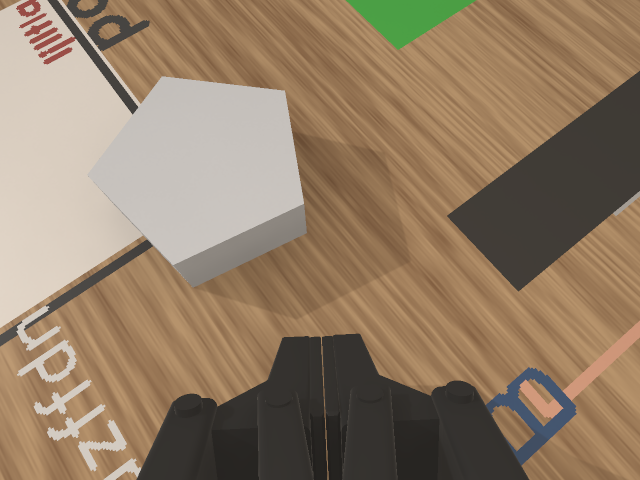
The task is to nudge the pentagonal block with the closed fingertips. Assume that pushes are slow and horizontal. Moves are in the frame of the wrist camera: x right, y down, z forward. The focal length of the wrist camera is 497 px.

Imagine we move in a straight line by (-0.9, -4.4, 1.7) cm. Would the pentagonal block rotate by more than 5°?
Yes.

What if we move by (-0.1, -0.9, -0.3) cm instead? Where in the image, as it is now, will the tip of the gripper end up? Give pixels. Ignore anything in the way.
(319, 339)

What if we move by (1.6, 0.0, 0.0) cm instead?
(392, 374)

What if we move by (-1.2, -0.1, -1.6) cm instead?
(260, 392)
